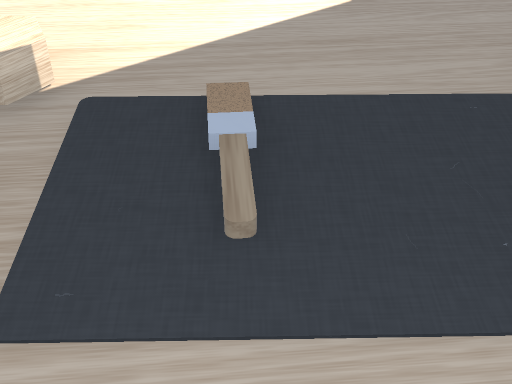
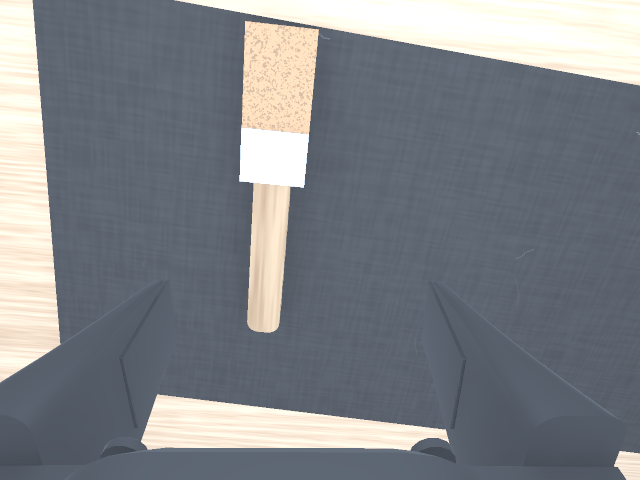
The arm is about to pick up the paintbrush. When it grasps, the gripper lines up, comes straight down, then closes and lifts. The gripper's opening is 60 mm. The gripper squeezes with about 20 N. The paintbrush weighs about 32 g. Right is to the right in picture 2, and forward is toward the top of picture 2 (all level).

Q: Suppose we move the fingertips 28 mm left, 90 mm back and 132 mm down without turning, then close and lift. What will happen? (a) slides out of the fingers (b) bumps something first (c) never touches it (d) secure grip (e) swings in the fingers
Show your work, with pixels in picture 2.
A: Open fingertips: [209, 315] and [313, 316]
Their height above the table: 5 mm
Way in: clear.
The fingers overlap it by 7 mm from their tips.
Width at the pads: 18 mm
Once gripped, the pads press on it head-on.
Weight: about 32 g
Center of mass: [273, 180], 82 mm horizontally from the middle of where it's gripped
The pads can hold that.
Answer: d
